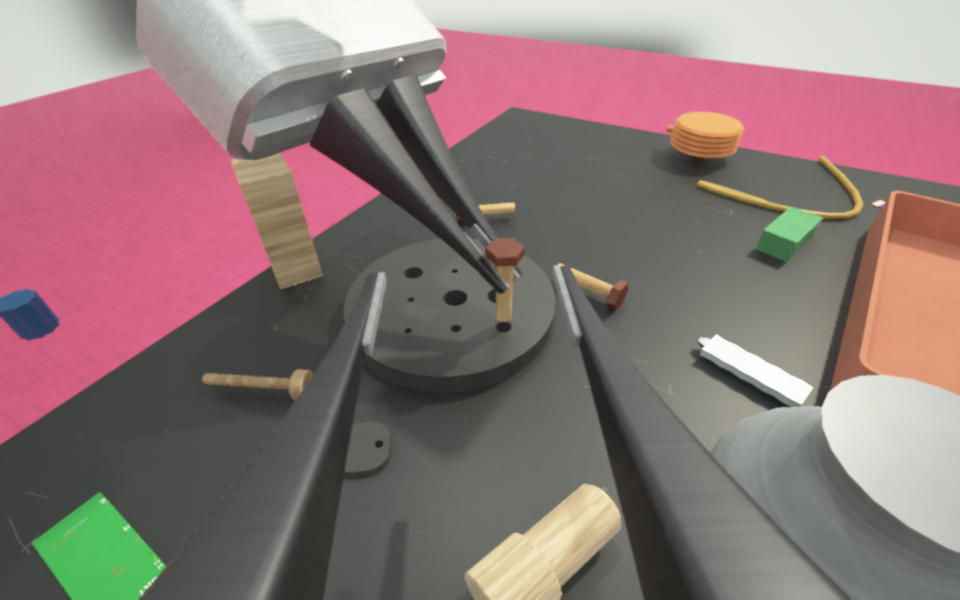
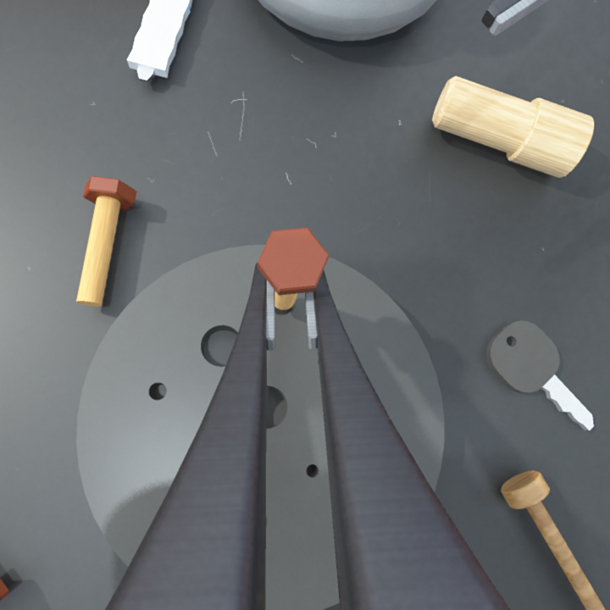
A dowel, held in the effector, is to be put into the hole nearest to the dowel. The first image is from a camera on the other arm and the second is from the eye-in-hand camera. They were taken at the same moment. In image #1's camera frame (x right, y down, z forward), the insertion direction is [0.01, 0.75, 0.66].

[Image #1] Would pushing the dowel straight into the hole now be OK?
Yes. It's lined up and straight, so slide it straight in.
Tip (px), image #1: (503, 316)
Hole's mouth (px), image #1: (503, 326)
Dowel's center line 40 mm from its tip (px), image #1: (504, 254)
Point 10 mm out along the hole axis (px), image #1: (503, 312)
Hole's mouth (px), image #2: (282, 302)
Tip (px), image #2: (283, 297)
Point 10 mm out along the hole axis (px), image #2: (283, 296)
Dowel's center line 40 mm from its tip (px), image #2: (292, 263)
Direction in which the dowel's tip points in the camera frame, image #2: [-0.10, 0.22, 0.97]
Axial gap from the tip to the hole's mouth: 7.3 mm
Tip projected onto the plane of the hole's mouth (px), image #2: (282, 302)
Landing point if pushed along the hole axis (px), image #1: (503, 326)
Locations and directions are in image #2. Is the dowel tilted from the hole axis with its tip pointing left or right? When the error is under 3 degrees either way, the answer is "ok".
ok
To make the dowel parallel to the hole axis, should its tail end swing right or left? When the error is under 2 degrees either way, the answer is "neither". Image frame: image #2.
neither
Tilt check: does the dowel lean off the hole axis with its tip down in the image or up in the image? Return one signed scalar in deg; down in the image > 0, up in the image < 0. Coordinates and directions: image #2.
0
